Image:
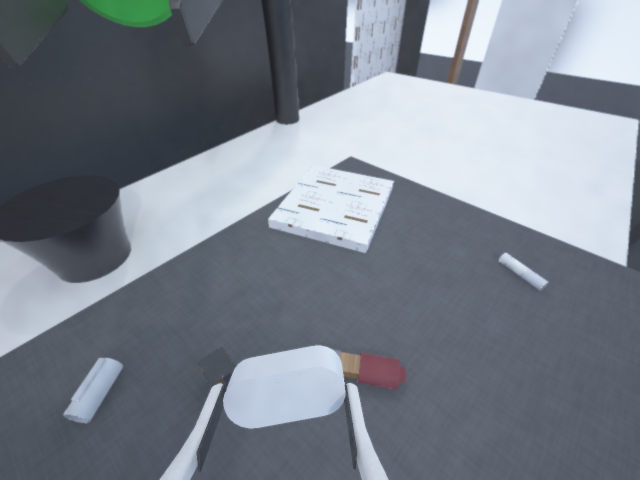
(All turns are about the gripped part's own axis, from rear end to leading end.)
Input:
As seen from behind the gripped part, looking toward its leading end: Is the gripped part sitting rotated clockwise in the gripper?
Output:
no
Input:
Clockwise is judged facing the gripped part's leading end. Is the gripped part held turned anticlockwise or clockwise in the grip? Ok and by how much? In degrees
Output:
13° clockwise
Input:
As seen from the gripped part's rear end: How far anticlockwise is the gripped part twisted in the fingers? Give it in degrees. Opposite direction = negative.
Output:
13
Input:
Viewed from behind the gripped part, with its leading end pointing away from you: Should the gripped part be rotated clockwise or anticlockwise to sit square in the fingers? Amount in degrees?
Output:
13° clockwise
